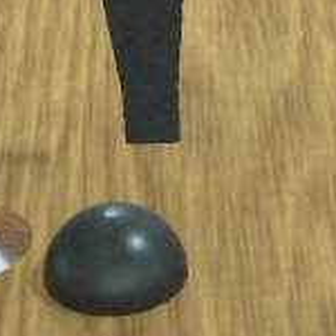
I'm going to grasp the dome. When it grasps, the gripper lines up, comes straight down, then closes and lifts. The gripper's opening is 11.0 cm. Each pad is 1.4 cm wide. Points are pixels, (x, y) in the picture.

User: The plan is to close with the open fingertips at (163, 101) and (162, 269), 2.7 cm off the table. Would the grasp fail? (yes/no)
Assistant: yes
